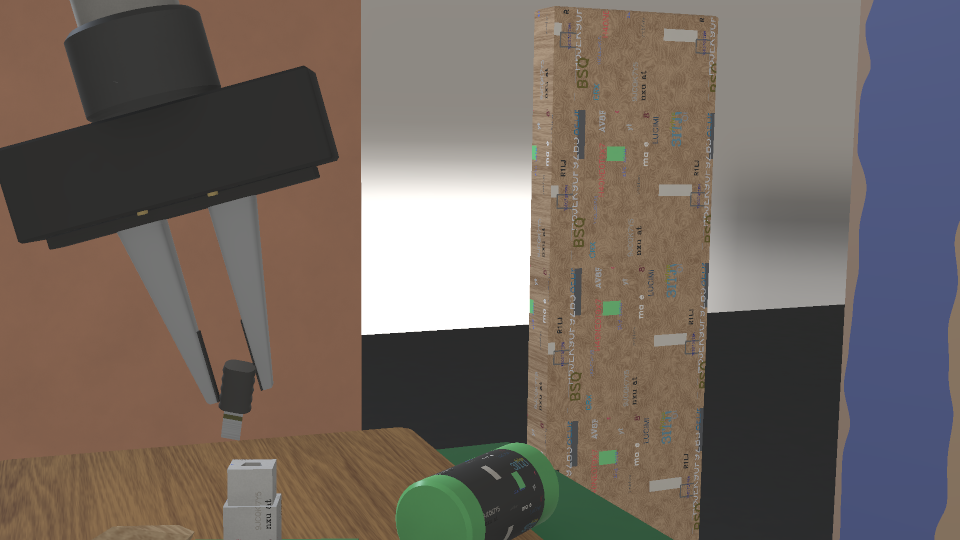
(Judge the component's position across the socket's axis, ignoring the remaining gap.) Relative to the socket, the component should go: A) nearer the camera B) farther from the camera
A

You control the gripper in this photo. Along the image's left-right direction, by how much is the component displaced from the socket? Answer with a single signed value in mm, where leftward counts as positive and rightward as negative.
+9.8 mm

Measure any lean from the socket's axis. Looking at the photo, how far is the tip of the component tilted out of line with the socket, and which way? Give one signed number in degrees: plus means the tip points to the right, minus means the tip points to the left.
-7°

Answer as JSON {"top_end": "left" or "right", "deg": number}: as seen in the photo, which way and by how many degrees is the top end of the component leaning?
{"top_end": "right", "deg": 7}

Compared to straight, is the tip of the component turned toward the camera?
No

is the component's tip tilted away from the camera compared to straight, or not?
yes
